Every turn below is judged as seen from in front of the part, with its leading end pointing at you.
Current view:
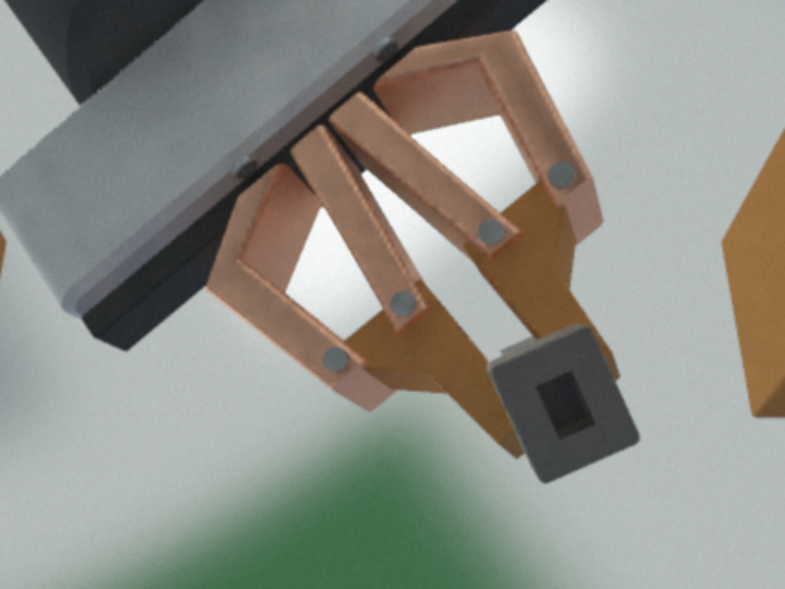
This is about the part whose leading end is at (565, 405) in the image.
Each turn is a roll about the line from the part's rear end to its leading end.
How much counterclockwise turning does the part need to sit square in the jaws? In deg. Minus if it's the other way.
15
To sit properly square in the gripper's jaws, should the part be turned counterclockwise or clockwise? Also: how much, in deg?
15 degrees counterclockwise
